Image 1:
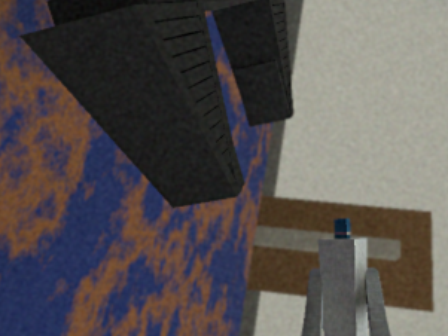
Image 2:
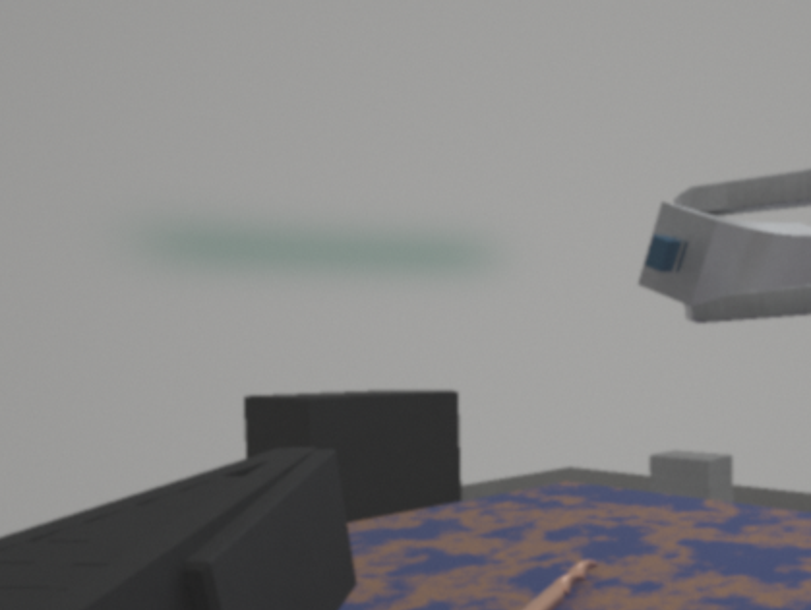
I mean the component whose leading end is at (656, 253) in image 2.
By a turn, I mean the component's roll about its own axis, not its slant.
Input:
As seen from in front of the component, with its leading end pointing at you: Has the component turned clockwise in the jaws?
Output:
Yes
